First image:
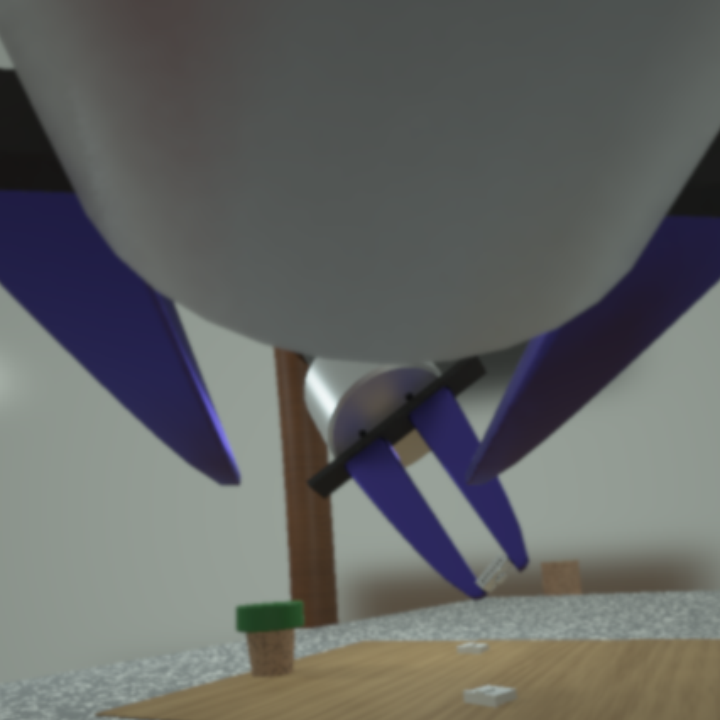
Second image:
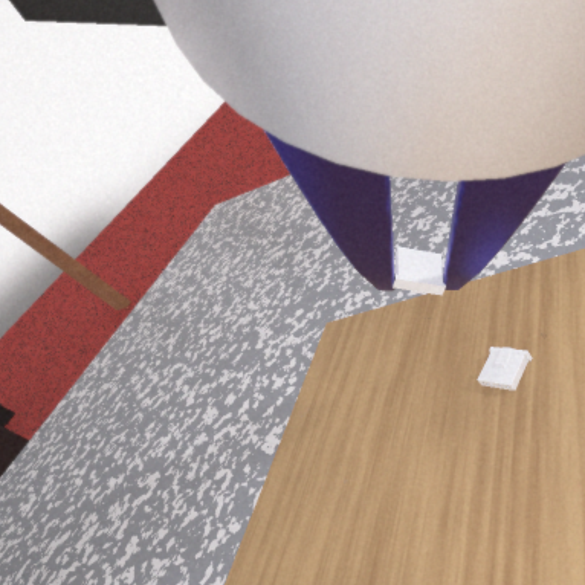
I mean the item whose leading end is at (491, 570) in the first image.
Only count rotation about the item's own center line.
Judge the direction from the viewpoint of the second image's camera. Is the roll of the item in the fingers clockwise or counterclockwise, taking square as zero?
clockwise
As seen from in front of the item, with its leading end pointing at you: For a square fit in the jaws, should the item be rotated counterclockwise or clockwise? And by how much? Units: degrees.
14.0° clockwise
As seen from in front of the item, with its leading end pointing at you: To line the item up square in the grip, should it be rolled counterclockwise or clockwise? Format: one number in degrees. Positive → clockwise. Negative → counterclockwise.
+14.0
